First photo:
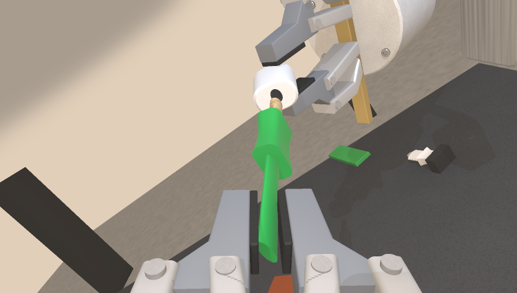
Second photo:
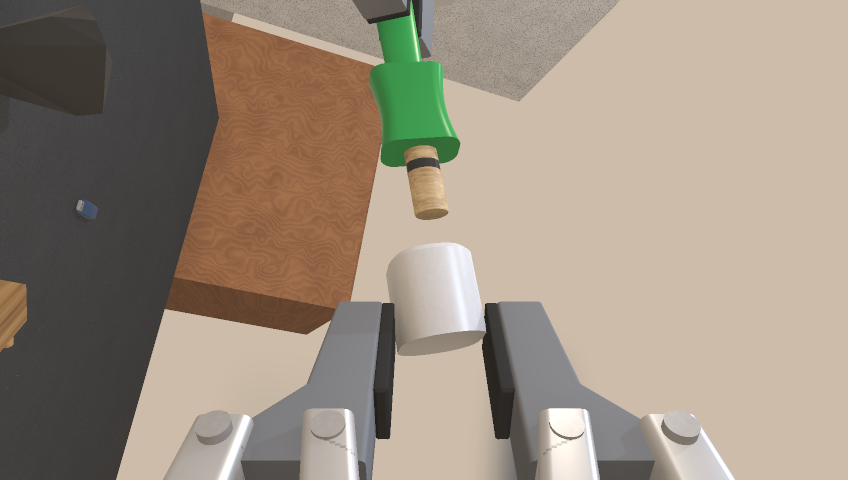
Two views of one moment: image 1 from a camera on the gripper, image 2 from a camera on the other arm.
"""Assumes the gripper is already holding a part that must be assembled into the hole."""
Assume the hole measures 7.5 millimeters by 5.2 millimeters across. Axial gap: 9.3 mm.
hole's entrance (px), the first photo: (276, 95)
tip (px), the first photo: (276, 103)
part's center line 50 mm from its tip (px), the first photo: (270, 192)
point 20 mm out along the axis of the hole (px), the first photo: (278, 121)
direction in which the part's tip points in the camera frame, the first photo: [0.08, -0.66, 0.75]
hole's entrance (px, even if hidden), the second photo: (431, 258)
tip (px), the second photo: (432, 214)
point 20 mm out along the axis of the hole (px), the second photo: (415, 169)
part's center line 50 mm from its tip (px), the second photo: (398, 36)
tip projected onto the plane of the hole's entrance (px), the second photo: (439, 256)
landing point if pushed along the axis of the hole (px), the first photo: (275, 92)
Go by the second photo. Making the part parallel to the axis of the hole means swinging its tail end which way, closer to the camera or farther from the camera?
closer
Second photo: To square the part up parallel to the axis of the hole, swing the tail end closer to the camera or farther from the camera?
closer
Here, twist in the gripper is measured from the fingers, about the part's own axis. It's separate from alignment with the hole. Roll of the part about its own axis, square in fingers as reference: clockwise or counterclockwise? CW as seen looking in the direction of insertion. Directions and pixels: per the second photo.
counterclockwise
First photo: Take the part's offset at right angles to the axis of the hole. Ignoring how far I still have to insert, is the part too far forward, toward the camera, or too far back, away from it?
It's too far forward.
